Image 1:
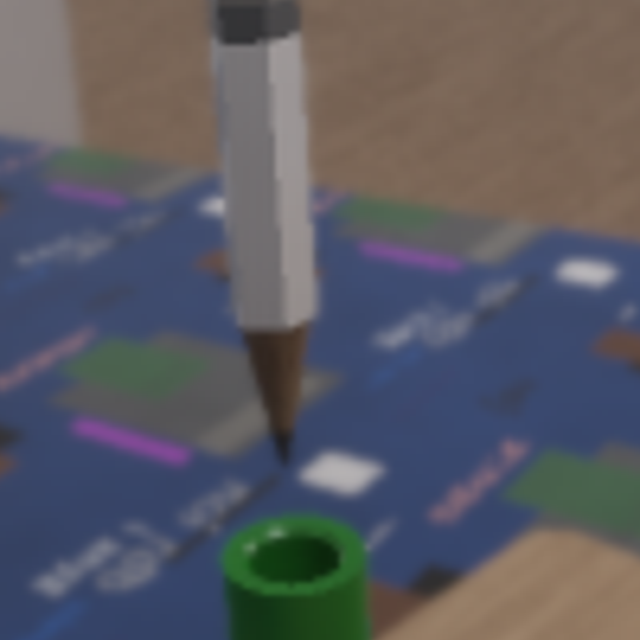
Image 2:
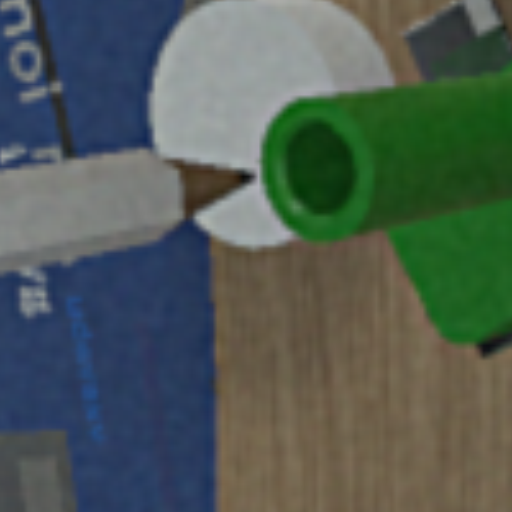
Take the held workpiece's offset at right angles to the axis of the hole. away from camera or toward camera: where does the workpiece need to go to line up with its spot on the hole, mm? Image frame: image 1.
toward camera, 0.7 mm
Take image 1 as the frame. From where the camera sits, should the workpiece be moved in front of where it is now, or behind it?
in front
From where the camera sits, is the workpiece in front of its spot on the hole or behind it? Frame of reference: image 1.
behind
